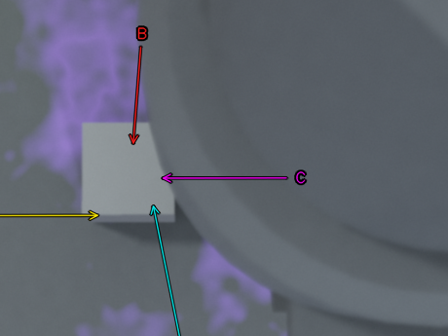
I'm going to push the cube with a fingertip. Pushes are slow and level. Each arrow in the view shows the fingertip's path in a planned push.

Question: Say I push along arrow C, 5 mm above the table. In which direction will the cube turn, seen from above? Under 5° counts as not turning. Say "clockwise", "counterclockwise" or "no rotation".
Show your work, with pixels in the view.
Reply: The push goes from [286, 177] to [163, 178].
In the view, it goes mostly left.
The center of mass is at [131, 174]. Projected to the push's height, it's at [132, 178].
The push's line passes through the center of mass.
Pushing left, through the center of mass, slides it with almost no turn.
Answer: no rotation
